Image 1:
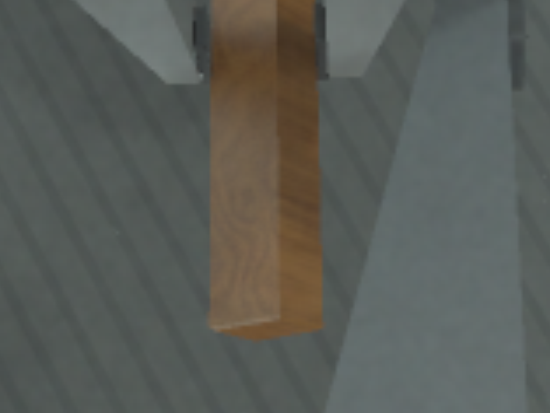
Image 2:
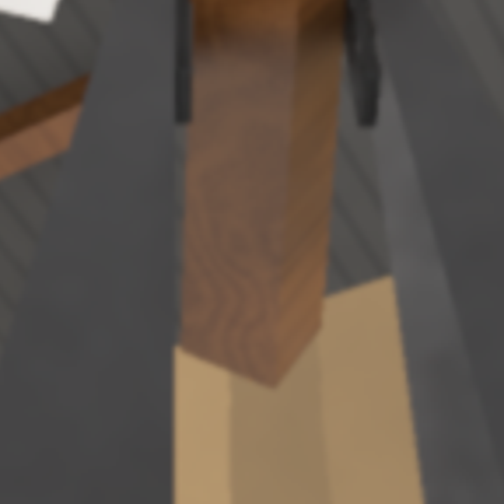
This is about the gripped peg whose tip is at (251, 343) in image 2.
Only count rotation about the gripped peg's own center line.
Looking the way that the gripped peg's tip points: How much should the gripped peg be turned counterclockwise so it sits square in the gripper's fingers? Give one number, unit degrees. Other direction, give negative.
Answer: +30
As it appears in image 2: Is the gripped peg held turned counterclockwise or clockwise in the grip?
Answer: clockwise
